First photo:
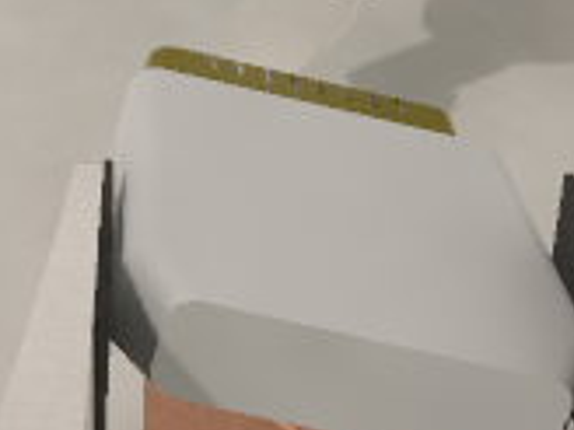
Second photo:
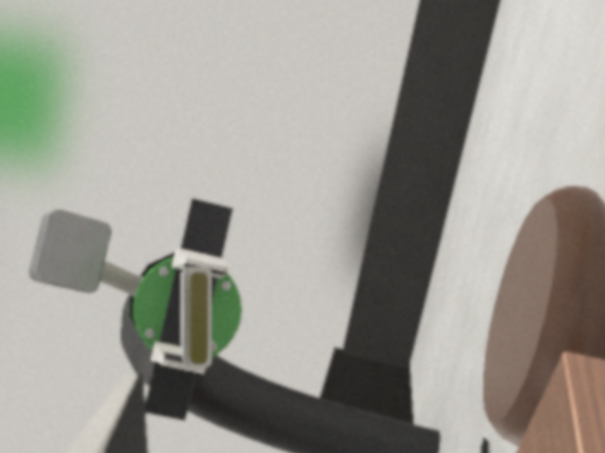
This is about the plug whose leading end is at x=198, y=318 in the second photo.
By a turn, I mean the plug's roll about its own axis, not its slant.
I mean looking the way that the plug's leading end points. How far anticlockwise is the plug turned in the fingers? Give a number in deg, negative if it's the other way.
-13

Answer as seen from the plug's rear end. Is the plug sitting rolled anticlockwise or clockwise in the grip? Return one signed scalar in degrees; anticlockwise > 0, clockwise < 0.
-13

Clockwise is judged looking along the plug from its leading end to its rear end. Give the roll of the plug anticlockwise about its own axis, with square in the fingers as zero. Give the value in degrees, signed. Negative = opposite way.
13

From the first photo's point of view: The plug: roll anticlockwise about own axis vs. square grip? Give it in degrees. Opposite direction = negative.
-13
